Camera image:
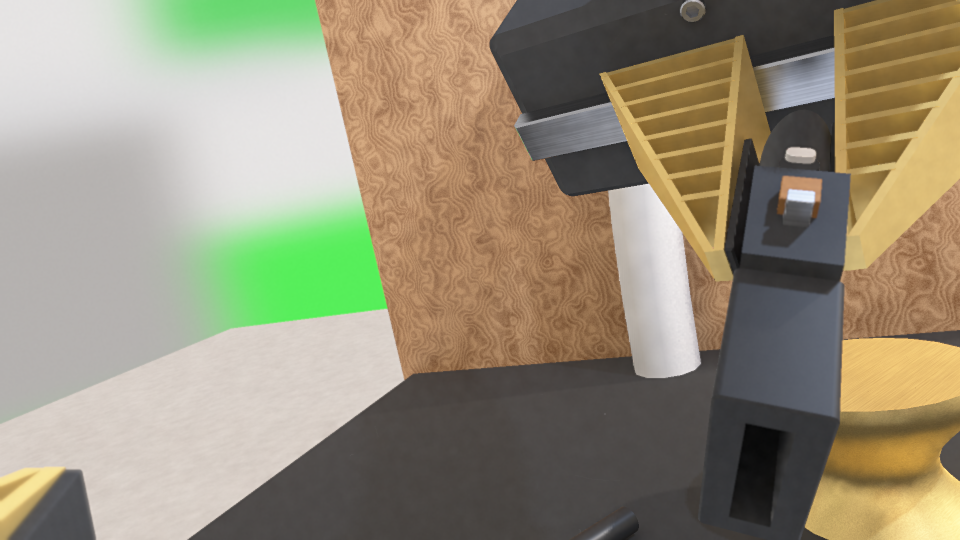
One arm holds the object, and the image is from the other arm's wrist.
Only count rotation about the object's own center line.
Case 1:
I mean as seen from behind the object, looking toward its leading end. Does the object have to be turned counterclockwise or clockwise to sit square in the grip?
Clockwise
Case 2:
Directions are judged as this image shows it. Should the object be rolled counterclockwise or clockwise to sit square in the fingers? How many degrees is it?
19 degrees counterclockwise
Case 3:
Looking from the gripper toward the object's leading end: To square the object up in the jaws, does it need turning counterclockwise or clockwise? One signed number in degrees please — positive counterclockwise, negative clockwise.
-19
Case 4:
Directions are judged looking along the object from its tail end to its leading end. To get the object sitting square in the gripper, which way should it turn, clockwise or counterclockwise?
Clockwise
